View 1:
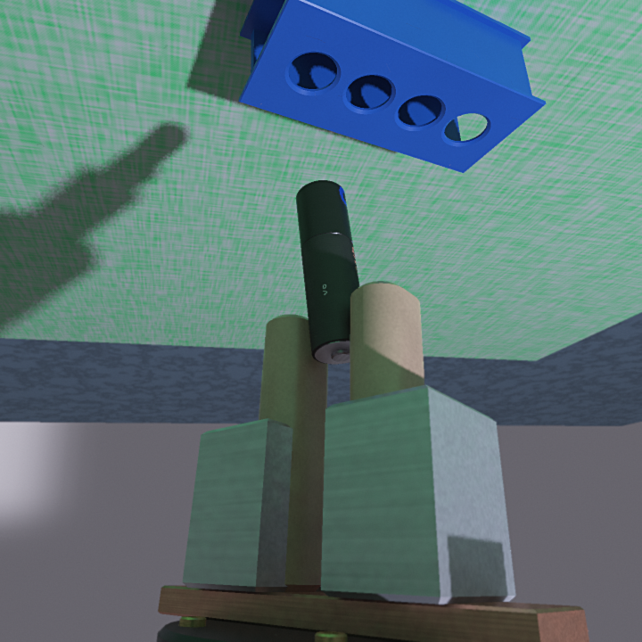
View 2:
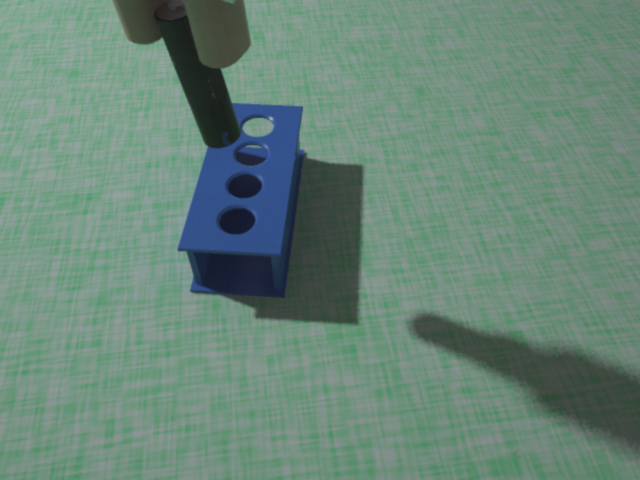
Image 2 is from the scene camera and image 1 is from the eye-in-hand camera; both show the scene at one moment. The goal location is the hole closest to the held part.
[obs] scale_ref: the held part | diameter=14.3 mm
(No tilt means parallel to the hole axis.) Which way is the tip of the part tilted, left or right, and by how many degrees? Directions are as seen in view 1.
Left, 4 degrees
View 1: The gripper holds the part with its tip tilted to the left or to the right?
The tip is tilted to the left.
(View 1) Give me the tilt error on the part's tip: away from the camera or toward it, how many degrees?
Away from the camera, 8°
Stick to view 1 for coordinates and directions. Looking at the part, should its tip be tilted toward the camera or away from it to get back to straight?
toward
